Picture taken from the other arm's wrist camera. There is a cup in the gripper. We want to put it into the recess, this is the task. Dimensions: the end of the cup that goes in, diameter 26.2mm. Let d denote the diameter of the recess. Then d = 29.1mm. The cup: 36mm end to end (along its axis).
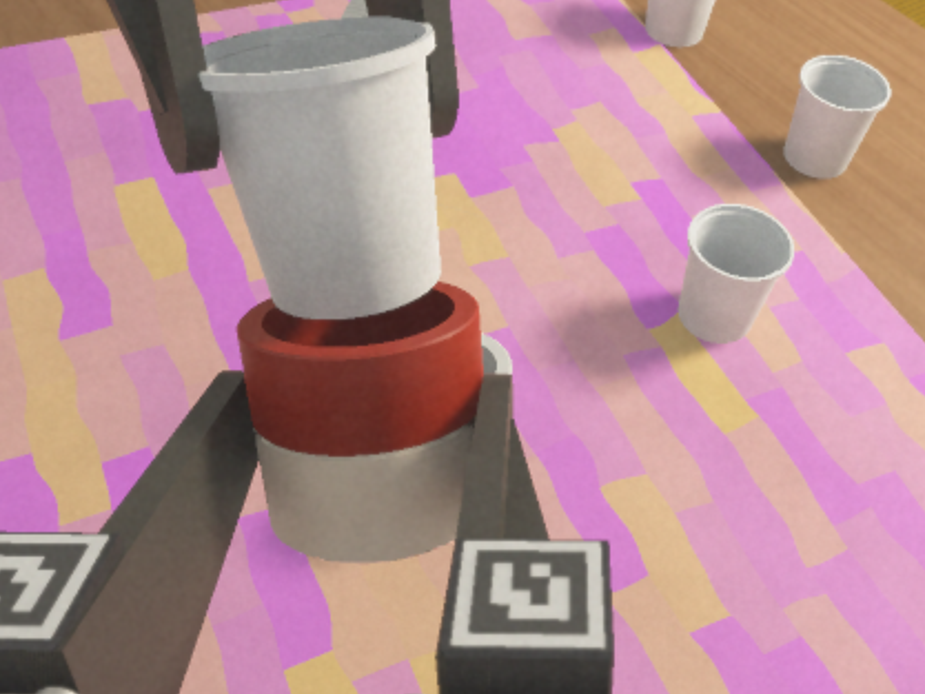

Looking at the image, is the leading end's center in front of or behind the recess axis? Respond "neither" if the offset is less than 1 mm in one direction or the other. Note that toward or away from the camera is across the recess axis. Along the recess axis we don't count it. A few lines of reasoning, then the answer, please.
Leading end at (357, 280), recess at (359, 312)
Gap along the axis ≈ 3.5 mm
Pushed straight in, it lands at (359, 302)
Its miss has a component of 9.8 px away from the viewer
Scale that way ≈ 2.08 px/mm
Offset = 9.8 / 2.08 = 4.7 mm
So: behind
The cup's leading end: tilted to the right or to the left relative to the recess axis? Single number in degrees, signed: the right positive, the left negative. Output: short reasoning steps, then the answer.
Leading end at (357, 280)
30 mm back along its center line: (316, 84)
If it were straight, that would be at (333, 79)
The difference has a component of 16.8 px to the left
At about 7.23 px/mm, that's 16.8 / 7.23 = 2.3 mm
Its tail end leans asin(2.3 / 30) = 4° that way, so its leading end points to the right
So: 4
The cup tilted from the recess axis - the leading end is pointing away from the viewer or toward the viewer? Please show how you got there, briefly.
If it were straight, the cup would be seen about 73° from end-on
It's seen about 67° from end-on
Its tail end leans 73 - 67 = 6° toward the viewer, so its leading end points away from the viewer
So: away
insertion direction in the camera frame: [0.03, 0.91, 0.42]
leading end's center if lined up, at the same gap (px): (357, 290)
